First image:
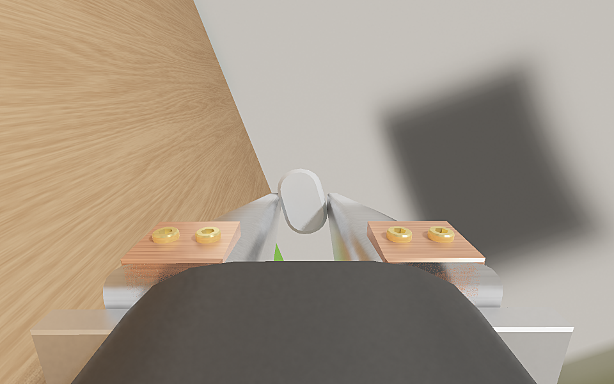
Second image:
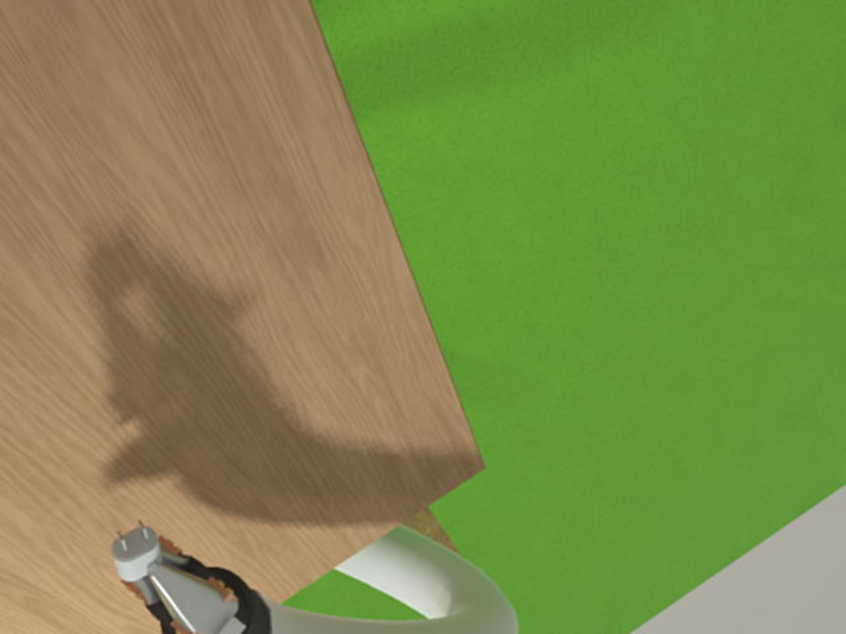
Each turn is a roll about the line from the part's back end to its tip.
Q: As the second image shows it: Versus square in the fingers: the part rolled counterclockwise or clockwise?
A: clockwise
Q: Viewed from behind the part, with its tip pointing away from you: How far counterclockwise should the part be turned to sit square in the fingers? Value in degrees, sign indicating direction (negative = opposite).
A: -16.3
